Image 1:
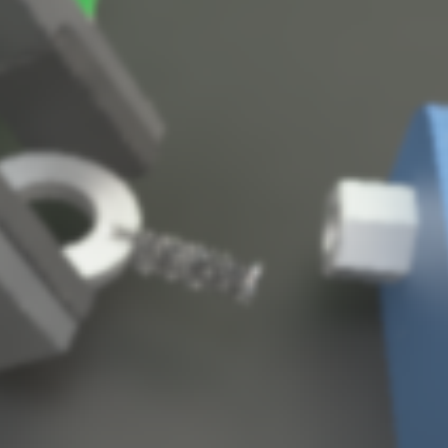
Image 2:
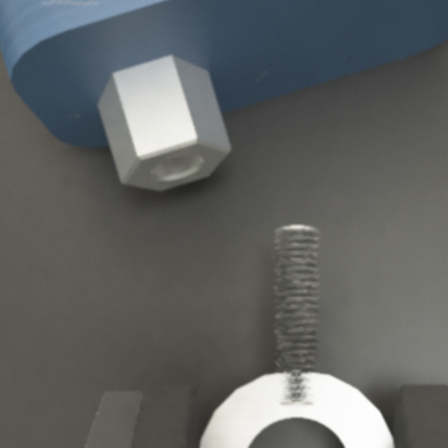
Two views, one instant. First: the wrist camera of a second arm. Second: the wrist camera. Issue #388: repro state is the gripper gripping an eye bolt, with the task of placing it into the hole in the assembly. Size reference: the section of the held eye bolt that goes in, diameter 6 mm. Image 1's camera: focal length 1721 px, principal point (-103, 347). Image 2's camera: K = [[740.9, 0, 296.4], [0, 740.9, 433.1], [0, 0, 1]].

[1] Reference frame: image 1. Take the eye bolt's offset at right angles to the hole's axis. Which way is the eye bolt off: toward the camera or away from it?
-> Toward the camera, 8 mm.
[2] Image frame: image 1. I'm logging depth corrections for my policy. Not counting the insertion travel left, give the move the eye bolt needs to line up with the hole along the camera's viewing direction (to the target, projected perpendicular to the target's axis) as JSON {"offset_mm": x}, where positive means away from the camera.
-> {"offset_mm": 8}
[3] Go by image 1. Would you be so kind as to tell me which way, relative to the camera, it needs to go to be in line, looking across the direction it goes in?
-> Away from the camera
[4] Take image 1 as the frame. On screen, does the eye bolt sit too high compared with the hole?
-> No
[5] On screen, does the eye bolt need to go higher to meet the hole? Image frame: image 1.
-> Yes
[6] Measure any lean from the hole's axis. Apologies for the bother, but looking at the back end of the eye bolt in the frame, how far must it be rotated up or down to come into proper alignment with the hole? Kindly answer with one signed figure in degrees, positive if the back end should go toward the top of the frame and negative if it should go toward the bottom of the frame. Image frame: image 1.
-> -11°
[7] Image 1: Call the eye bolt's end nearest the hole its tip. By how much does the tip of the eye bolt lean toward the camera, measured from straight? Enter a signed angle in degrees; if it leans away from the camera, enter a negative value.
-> 13°
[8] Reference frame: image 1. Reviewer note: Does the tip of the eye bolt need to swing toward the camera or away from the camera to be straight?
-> The tip needs to swing 13° away from the camera.
